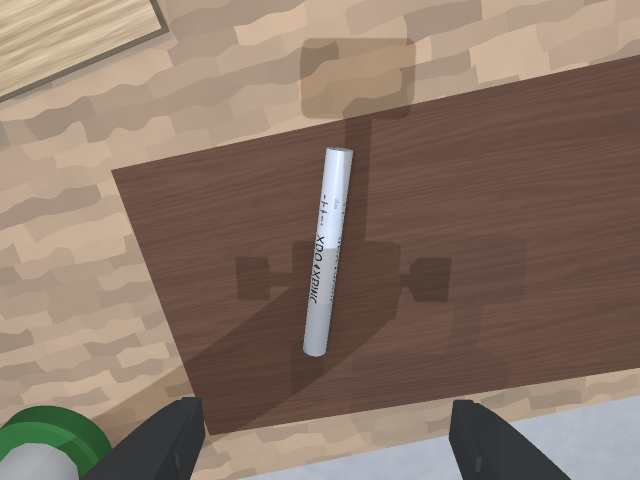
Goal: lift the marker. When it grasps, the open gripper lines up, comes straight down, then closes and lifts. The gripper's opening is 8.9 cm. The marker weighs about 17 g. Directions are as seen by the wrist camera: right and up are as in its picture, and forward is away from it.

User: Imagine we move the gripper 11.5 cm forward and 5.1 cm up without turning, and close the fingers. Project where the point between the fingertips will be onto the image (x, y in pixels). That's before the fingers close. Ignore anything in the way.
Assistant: (322, 261)

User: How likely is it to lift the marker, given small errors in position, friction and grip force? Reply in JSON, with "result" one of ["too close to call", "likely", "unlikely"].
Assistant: {"result": "unlikely"}

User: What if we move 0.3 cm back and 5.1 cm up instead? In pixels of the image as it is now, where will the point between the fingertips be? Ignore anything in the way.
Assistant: (326, 278)

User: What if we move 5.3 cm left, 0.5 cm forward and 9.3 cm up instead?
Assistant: (183, 163)

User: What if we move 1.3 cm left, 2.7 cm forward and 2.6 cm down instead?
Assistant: (294, 451)

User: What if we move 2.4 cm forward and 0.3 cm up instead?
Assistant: (325, 386)
